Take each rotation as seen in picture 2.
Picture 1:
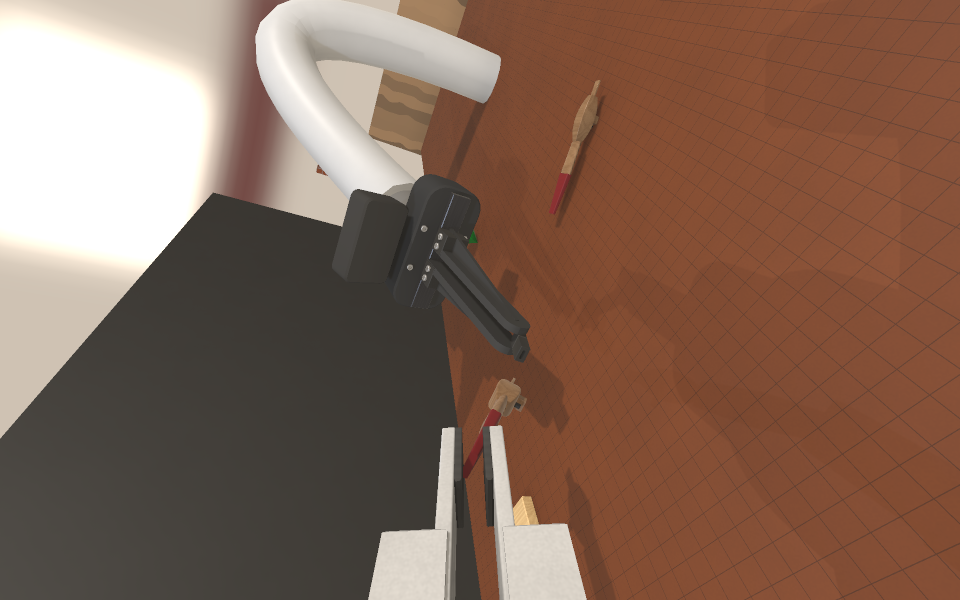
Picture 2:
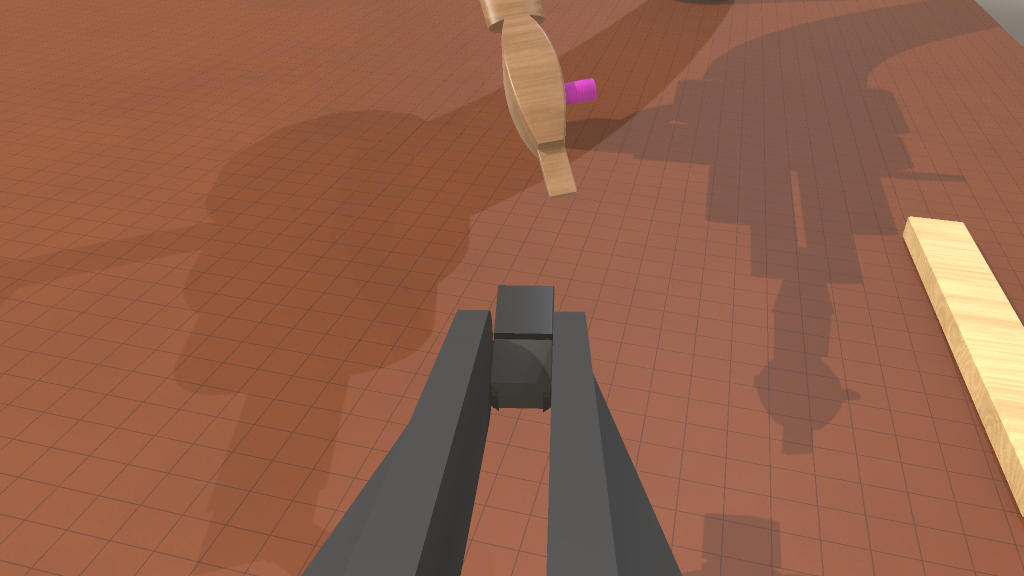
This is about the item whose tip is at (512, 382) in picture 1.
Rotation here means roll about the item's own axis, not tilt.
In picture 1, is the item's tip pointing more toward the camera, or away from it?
Away
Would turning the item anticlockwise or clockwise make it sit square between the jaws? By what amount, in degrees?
Clockwise, 28°
